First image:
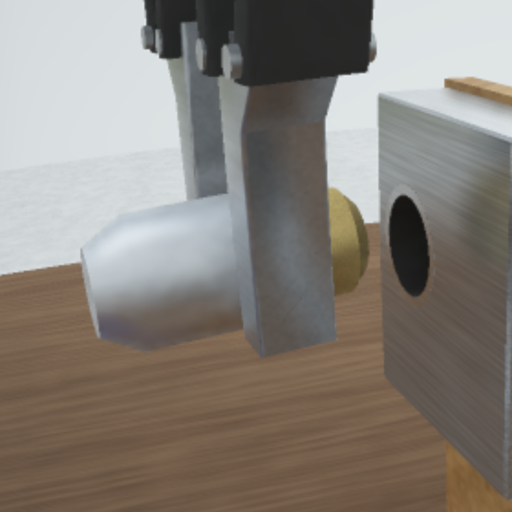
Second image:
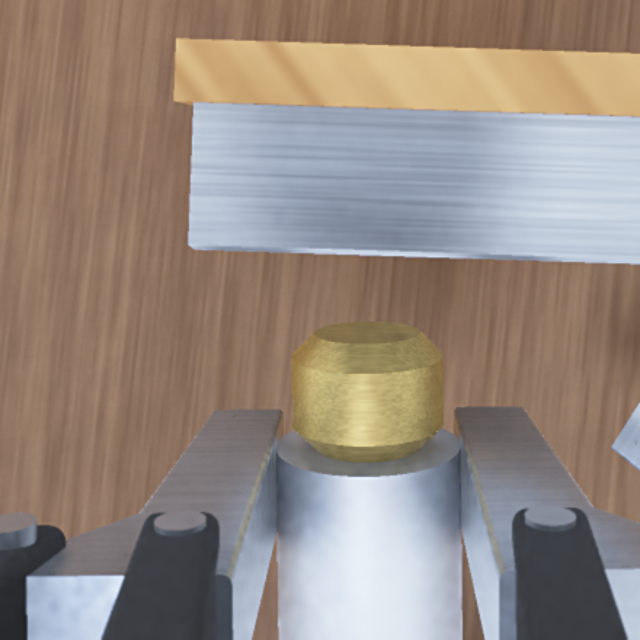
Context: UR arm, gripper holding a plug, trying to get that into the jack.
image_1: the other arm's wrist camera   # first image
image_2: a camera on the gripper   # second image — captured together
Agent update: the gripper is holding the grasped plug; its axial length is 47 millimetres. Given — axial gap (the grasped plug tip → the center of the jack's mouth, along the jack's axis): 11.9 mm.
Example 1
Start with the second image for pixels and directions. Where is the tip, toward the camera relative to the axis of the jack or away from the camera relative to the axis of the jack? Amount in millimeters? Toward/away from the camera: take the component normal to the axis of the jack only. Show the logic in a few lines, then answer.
The second image: tip at (367, 332), jack at (343, 232)
The first image: tip at (354, 237), jack at (408, 246)
Let g be the gap along the axis, d the offset away from the second image's camera, and s the offset to the right in the second image
s ≈ 3.4 mm
In the second image it looks 12.2 mm out along the axis: 1.0 g - 0.08 d = 12.2
In the first image it looks -3.0 mm across the axis (down is positive): 0.94 d + 0.33 s = -3.0
Solving: g = 11.8 mm, d = -4.4 mm
Answer: 4.4 mm toward
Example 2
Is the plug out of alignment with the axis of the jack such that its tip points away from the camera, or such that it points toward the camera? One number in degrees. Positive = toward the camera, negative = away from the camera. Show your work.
Tip at (367, 332)
30 mm back along its center line: (369, 572)
If it were straight, that would be at (359, 576)
The difference has a component of 3.2 px away from the camera
At about 3.39 px/mm, that's 3.2 / 3.39 = 0.9 mm
Its rear end leans asin(0.9 / 30) = 2° that way, so its tip points toward the camera
Answer: 2
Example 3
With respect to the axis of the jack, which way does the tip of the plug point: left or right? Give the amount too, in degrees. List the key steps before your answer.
Tip at (367, 332)
30 mm back along its center line: (369, 572)
If it were straight, that would be at (359, 576)
The difference has a component of 10.7 px right
At about 8.05 px/mm, that's 10.7 / 8.05 = 1.3 mm
Its rear end leans asin(1.3 / 30) = 2° that way, so its tip points left
Answer: 2 degrees left
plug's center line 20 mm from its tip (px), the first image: (245, 258)
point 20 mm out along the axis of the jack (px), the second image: (338, 388)
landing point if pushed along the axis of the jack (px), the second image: (370, 236)
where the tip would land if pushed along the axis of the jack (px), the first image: (415, 228)
